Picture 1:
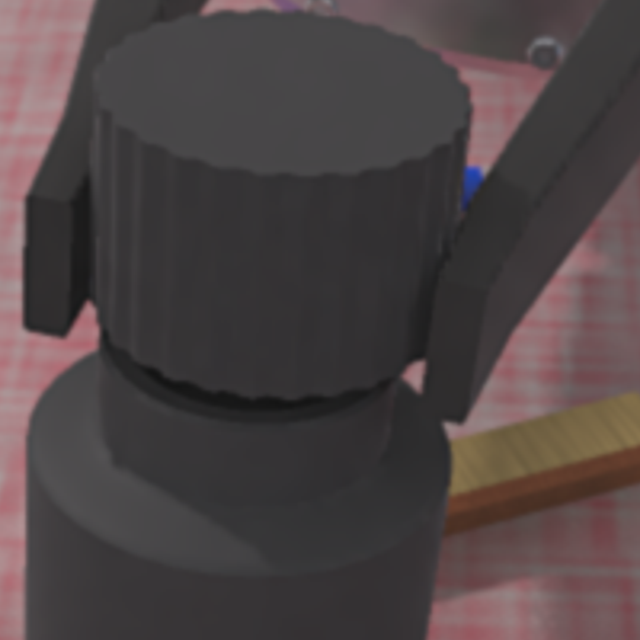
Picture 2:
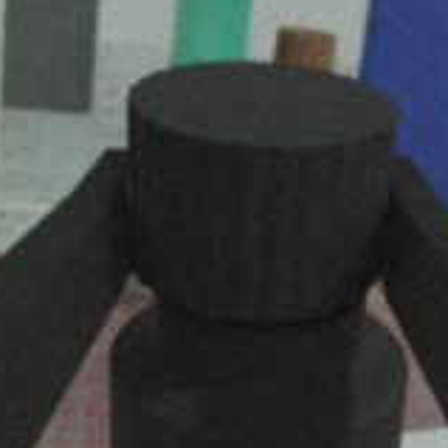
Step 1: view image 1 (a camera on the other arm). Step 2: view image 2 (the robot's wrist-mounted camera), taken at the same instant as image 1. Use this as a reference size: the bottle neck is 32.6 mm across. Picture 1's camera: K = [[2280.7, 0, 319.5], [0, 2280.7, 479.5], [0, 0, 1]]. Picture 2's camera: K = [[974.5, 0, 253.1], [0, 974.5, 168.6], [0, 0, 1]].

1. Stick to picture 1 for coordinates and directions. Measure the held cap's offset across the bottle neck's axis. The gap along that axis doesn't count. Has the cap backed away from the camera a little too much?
Yes
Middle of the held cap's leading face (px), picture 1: (270, 300)
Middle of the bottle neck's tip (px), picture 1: (249, 339)
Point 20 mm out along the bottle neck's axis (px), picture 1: (262, 177)
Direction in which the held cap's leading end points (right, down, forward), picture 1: [-0.07, 0.81, 0.58]
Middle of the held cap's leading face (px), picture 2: (253, 255)
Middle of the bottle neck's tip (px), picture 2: (262, 277)
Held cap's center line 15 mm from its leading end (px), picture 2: (259, 164)
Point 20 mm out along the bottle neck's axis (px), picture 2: (267, 156)
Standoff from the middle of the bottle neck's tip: 4.4 mm
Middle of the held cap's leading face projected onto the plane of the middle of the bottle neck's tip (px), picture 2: (252, 281)
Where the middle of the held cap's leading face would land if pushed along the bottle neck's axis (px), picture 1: (267, 334)
